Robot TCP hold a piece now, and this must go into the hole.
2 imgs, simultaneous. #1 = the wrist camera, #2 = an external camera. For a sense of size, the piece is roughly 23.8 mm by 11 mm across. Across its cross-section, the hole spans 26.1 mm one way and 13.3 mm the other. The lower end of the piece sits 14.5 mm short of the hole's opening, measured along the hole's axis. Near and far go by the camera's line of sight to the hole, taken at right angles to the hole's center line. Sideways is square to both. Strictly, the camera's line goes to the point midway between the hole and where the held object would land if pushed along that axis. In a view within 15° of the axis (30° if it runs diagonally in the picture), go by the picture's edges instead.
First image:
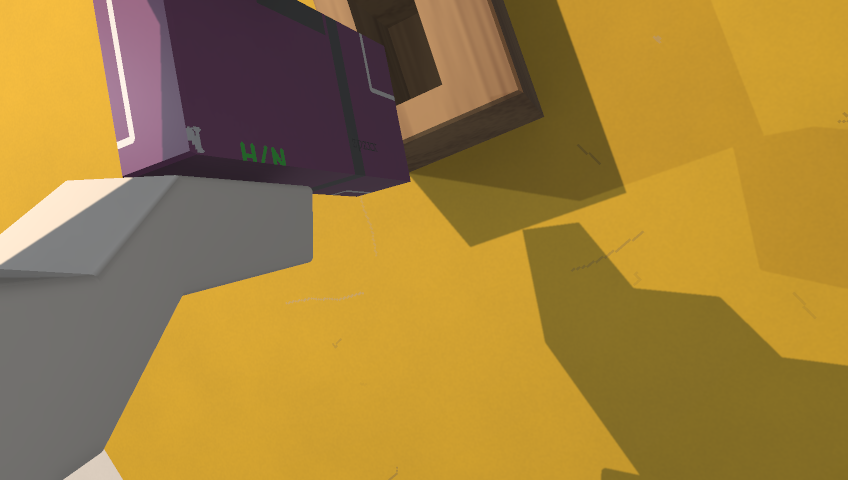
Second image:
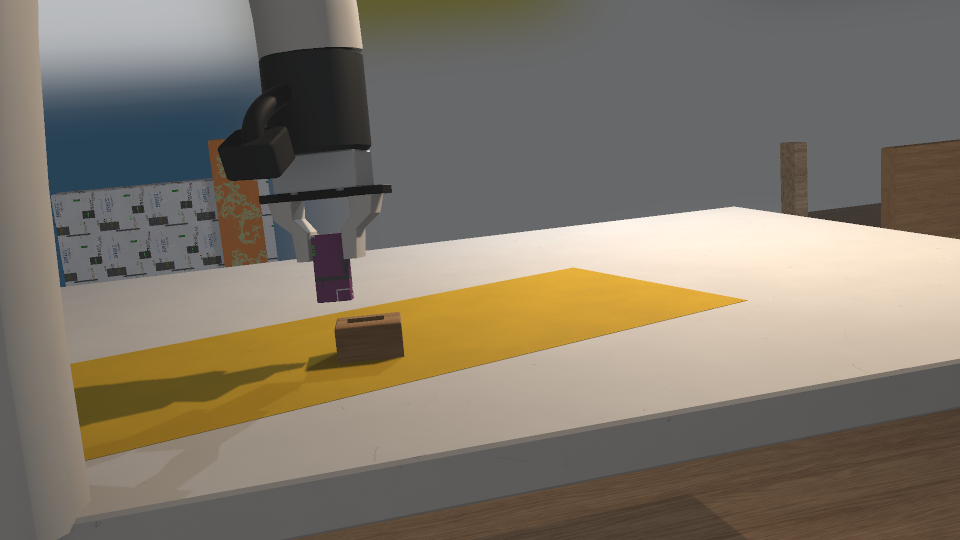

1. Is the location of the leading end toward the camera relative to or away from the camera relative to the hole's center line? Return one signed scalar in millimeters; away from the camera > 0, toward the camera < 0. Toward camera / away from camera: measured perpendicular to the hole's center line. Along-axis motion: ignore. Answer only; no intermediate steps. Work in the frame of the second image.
5.3
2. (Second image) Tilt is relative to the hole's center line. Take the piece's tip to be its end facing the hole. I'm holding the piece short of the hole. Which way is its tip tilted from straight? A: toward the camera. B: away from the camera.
A
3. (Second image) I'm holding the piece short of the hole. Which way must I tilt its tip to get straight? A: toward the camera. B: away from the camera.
B
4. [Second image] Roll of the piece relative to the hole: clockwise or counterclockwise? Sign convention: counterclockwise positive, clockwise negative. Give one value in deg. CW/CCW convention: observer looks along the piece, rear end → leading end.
-7
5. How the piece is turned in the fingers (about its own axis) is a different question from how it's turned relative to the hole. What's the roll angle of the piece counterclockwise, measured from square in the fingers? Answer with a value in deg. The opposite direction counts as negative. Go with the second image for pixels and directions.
12
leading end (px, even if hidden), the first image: (371, 123)
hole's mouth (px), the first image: (392, 37)
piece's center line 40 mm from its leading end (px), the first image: (191, 72)
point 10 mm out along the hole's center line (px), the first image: (370, 20)
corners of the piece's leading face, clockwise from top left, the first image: (335, 69), (383, 50), (409, 179), (359, 193)
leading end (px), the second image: (335, 300)
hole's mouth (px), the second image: (365, 319)
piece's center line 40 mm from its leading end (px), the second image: (330, 244)
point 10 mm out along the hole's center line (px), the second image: (363, 305)
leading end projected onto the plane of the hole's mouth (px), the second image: (338, 320)
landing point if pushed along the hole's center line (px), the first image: (403, 136)
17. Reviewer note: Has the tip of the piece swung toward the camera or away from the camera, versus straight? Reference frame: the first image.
The tip has swung 4° toward the camera.
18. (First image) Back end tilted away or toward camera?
away
